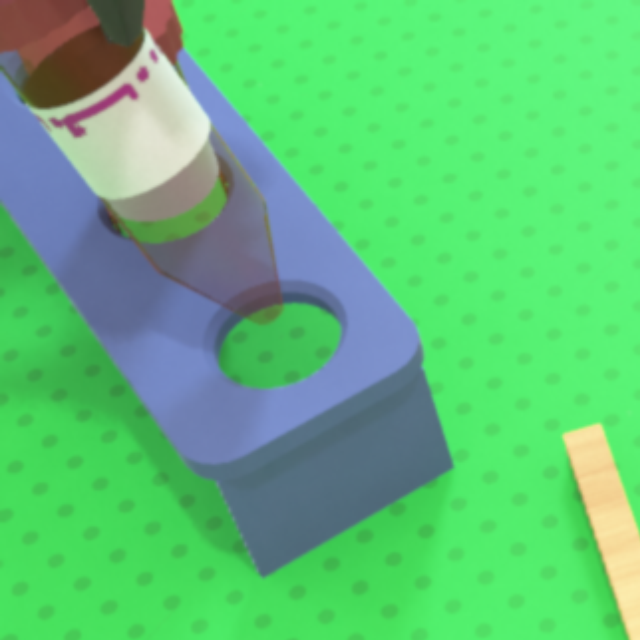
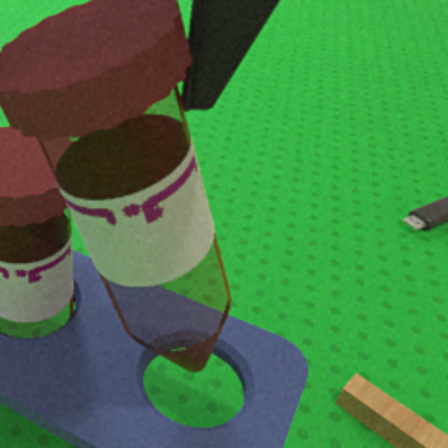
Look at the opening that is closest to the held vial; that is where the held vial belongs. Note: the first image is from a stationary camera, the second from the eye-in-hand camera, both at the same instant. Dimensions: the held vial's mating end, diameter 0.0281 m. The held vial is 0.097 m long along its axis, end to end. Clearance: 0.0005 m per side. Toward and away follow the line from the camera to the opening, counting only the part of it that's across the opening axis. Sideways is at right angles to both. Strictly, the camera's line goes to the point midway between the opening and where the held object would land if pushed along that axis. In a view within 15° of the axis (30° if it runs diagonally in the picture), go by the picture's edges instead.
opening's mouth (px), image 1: [275, 333]
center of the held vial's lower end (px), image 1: [269, 314]
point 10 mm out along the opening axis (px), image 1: [263, 304]
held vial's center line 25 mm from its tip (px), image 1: [209, 233]
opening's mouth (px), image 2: [195, 376]
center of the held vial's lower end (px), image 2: [194, 361]
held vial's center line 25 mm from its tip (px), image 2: [174, 304]
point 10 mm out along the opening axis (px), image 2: [199, 354]
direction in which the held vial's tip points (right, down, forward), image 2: [0.32, 0.73, 0.60]
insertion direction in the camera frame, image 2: [0.00, 0.78, 0.63]
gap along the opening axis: 5.4 mm
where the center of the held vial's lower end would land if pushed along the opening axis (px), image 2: [192, 373]
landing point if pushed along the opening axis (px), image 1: [275, 329]
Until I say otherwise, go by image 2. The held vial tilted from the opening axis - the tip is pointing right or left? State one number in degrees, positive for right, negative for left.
+18
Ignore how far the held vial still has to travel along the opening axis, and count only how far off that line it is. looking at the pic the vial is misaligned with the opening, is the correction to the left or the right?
to the right
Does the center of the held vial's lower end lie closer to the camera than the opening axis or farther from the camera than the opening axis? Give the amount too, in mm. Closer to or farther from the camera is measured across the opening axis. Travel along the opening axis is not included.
0.8 mm farther
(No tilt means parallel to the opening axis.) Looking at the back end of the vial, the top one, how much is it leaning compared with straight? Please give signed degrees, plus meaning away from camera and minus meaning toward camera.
-6°
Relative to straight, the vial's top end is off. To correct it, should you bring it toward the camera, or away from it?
away
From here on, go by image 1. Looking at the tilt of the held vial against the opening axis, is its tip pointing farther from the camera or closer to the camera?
closer
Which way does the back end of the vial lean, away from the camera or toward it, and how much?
Away from the camera, 13 degrees.
